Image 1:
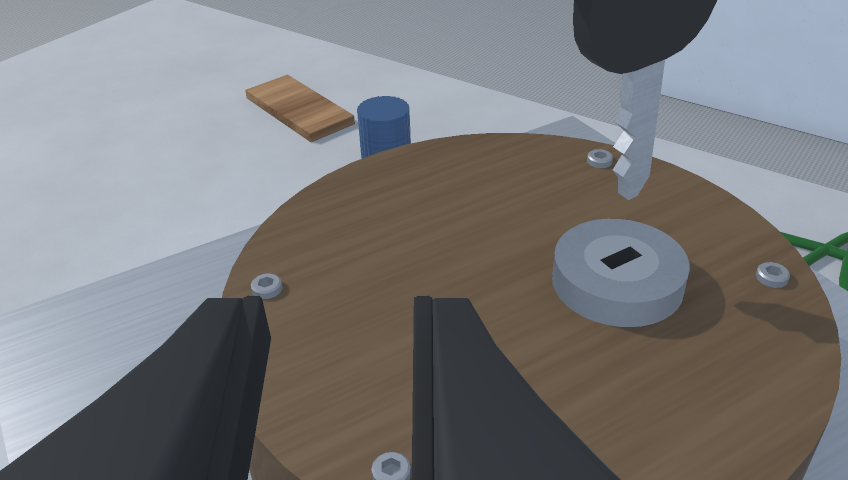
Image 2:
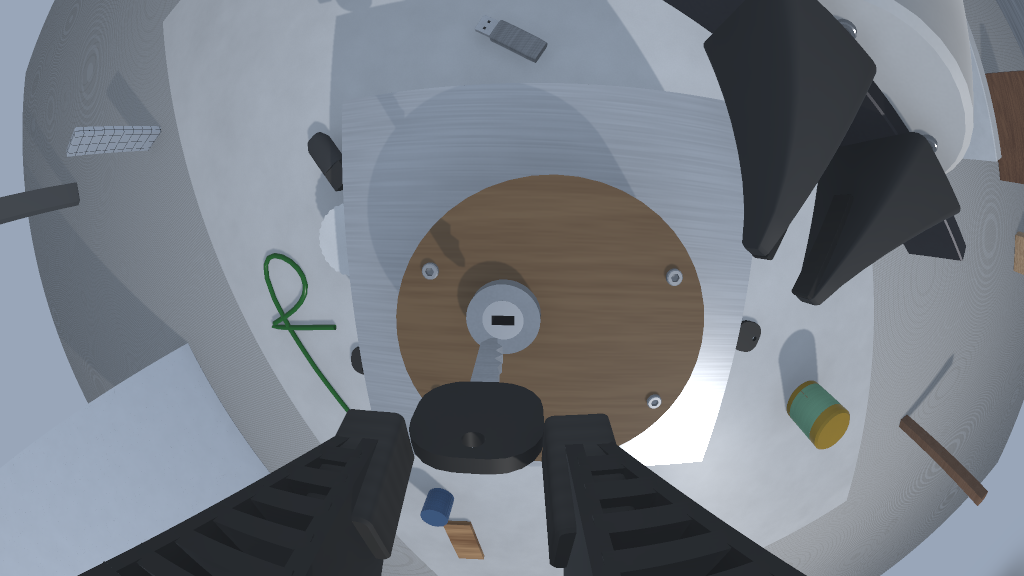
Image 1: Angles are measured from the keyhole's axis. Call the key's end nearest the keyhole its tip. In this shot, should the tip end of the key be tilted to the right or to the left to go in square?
It should be tilted to the left.
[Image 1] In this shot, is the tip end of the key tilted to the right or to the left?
It's tilted to the right.
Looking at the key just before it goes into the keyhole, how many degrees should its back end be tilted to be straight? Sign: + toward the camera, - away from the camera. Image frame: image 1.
-2°
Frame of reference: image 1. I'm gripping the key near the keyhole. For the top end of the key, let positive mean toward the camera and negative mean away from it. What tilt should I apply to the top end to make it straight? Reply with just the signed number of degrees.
-2
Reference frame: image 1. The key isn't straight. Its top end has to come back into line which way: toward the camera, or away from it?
away
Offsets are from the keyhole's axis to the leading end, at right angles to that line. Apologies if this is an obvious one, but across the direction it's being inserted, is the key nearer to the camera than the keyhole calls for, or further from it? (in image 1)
further
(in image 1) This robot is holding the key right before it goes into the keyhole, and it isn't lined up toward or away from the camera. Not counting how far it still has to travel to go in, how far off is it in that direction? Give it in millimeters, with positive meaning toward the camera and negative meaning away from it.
-2.1 mm
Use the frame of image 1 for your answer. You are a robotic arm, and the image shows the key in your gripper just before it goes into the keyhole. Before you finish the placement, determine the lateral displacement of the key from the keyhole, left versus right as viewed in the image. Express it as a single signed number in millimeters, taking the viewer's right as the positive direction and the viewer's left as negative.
-0.6 mm
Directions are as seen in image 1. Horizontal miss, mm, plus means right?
-0.6 mm
